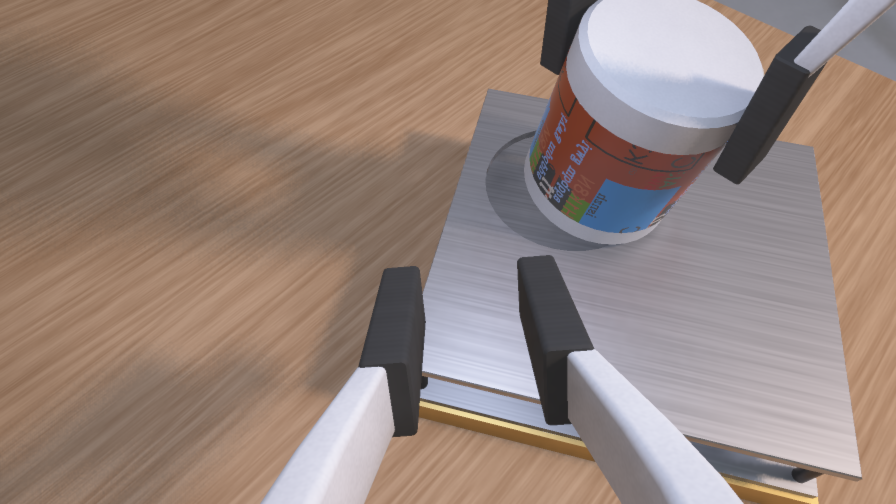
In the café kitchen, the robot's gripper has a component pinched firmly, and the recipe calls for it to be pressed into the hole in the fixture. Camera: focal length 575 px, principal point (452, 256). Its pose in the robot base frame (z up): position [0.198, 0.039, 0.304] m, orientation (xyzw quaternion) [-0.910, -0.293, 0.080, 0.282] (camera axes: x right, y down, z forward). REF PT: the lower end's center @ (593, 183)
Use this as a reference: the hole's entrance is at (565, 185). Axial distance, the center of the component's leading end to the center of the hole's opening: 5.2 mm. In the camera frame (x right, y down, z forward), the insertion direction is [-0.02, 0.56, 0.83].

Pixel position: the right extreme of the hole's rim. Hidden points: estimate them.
(645, 206)
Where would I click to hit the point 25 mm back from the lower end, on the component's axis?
(619, 142)
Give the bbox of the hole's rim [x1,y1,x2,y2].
[485, 129, 646, 250]
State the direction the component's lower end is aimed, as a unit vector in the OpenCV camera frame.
[-0.15, 0.48, 0.86]
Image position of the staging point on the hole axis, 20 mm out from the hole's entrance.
(575, 149)
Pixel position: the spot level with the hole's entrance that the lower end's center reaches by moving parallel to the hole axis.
(591, 192)
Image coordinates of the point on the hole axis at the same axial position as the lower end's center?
(568, 176)
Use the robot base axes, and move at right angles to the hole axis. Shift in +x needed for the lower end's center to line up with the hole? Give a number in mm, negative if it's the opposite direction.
-10.1
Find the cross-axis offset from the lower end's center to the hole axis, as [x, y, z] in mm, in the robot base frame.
[-10.1, -2.6, 0.0]
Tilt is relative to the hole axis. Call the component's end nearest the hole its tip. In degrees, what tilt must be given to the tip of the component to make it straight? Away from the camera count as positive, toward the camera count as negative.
-2°
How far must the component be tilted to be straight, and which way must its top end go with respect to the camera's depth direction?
2 degrees, top end away from the camera
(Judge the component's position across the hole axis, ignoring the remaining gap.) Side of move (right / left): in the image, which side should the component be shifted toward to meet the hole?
Left
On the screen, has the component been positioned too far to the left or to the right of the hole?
It has been positioned too far to the right.
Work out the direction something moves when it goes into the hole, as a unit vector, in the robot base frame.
[0.00, 0.00, -1.00]
